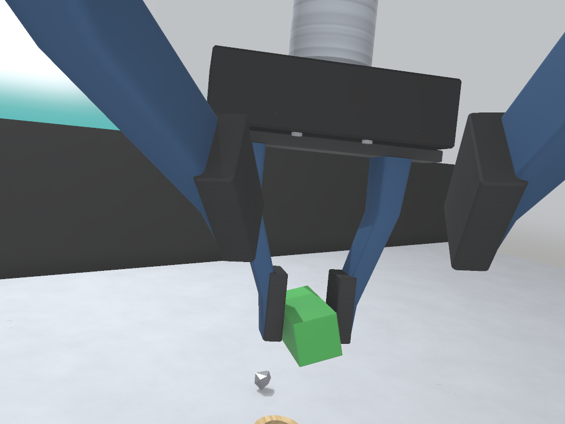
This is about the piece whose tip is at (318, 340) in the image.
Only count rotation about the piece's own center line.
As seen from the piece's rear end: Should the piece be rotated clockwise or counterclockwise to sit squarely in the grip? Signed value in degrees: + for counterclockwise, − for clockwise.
15
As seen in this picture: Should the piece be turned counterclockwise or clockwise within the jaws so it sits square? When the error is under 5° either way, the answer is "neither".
Clockwise
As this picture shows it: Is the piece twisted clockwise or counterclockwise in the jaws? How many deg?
15° counterclockwise
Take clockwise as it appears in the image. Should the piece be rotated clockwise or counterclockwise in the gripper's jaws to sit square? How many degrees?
15° clockwise
